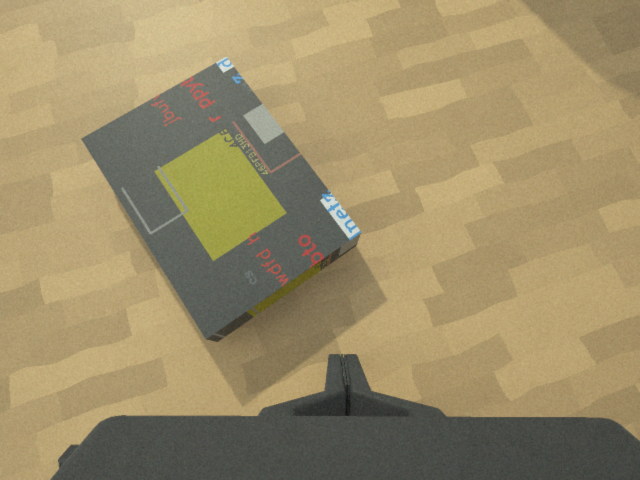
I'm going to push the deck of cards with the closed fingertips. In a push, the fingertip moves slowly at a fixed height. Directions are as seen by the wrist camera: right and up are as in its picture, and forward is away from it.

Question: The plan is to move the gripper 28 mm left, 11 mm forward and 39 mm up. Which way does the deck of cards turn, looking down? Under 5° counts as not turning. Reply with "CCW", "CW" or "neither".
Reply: neither

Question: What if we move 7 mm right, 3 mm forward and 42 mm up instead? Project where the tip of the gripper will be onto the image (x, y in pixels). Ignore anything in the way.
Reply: (360, 248)

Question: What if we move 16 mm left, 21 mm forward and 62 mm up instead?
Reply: (299, 199)

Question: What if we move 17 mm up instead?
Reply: (342, 321)

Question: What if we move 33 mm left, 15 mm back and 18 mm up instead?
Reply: (240, 328)
